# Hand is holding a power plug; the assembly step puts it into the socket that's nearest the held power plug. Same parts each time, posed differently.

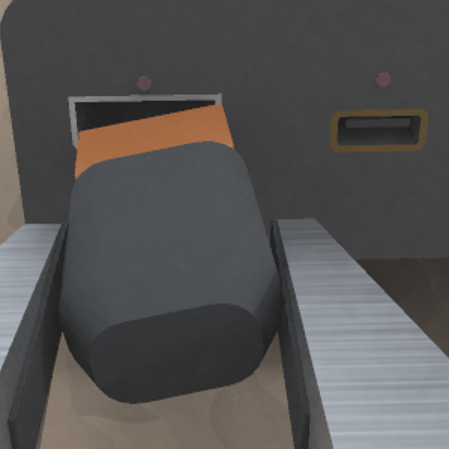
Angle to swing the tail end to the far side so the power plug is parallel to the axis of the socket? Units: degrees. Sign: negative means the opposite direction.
0.6
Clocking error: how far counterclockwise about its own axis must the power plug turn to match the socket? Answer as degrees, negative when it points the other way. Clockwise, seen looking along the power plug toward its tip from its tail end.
-9.0
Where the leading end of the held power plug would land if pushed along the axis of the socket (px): (159, 128)

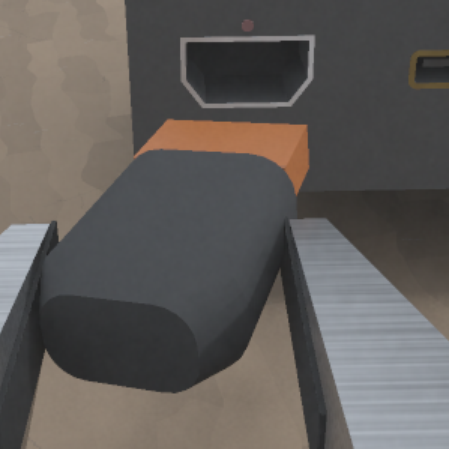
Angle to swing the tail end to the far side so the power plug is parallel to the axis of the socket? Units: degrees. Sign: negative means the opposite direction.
3.7
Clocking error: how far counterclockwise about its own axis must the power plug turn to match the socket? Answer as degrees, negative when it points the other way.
-4.9
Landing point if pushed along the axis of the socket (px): (231, 85)
